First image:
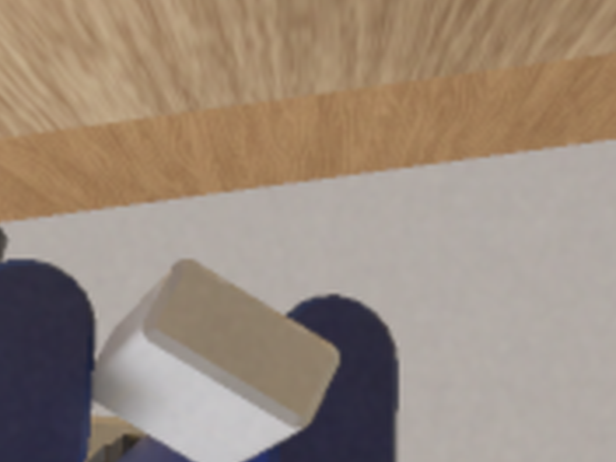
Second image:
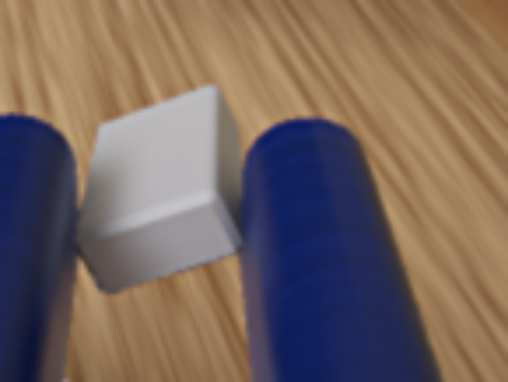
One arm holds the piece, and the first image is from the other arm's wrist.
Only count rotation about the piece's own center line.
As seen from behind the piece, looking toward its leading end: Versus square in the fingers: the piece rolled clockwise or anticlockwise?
Anticlockwise
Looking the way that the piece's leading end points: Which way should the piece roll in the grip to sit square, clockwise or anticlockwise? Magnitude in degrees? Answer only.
25.0° clockwise
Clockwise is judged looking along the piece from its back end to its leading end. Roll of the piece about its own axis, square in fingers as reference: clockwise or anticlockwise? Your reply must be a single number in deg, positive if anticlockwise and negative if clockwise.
25.0
